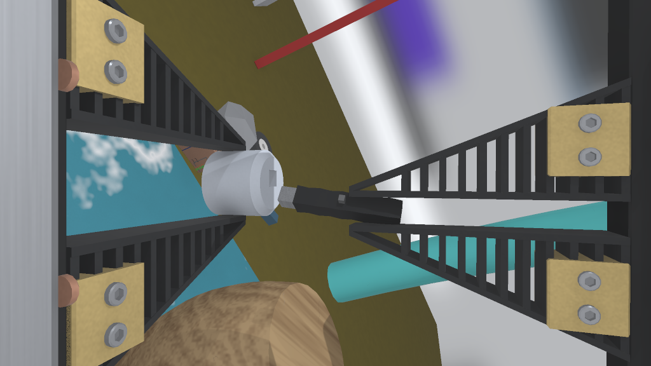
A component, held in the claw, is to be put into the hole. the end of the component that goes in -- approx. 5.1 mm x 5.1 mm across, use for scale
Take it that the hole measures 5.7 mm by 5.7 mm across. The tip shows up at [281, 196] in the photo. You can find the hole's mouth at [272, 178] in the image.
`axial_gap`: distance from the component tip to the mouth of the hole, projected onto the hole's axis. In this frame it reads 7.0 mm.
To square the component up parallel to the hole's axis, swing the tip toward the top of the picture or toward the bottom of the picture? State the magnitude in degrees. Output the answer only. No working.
7 degrees down

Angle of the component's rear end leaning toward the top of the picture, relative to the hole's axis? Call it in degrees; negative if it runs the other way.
-7

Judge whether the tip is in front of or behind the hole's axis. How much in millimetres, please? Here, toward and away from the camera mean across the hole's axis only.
8.2 mm in front

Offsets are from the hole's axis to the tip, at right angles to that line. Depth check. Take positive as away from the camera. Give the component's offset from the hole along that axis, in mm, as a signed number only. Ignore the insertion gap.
-8.2

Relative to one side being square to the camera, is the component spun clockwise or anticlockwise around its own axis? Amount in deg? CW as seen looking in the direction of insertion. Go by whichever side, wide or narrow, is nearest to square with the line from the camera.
Unclear from this view: probably between 34 degrees clockwise and 4 degrees clockwise. I'd look again from closer, or from another side.

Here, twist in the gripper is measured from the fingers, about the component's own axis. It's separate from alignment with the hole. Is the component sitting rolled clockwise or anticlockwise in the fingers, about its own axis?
clockwise

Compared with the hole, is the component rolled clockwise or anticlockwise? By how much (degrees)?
Unclear from this view: probably between 45 degrees clockwise and 15 degrees clockwise. A closer look or another angle would help.

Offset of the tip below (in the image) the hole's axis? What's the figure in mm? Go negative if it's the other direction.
+6.0

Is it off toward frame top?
No

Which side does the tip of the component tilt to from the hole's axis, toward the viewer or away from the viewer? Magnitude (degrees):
4 degrees toward

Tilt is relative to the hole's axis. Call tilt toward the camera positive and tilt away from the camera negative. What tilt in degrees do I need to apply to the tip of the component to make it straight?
-4°

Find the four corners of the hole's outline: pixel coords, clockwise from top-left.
[269, 170], [276, 170], [276, 186], [269, 186]

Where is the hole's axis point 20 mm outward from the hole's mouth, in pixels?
[327, 178]

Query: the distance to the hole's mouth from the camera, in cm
13.4 cm

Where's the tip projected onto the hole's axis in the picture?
[291, 178]

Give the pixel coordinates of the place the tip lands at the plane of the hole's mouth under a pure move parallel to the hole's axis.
[261, 196]

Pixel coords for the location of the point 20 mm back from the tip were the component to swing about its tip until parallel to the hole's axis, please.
[341, 197]
